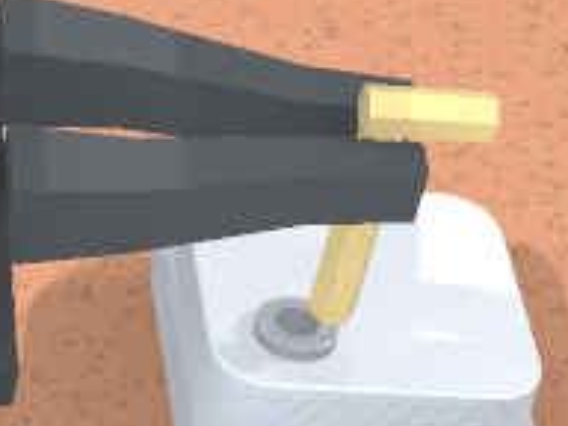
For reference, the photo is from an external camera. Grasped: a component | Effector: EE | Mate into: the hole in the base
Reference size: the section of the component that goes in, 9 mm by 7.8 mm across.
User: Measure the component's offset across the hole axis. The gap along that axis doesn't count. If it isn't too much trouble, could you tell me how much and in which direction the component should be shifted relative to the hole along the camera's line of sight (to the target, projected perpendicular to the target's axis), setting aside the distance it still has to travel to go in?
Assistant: 4.0 mm away from the camera
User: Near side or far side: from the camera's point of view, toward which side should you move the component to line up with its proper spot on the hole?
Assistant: Far side
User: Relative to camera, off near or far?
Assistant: Near
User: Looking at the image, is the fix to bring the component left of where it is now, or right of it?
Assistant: The fix is to bring it left.
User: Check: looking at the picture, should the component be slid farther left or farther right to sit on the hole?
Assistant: Farther left
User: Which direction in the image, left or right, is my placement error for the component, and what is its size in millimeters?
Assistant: Right, 5.4 mm
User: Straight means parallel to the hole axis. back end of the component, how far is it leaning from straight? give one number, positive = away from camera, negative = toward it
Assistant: -9°
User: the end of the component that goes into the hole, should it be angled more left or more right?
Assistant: right
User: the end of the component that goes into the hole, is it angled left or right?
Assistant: left
